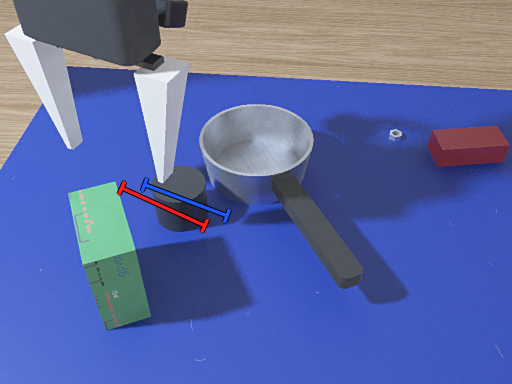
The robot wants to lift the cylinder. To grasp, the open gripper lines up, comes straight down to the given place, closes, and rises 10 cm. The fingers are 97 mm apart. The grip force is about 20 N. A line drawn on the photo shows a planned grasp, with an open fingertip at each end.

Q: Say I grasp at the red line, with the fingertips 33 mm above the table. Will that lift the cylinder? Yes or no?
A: No
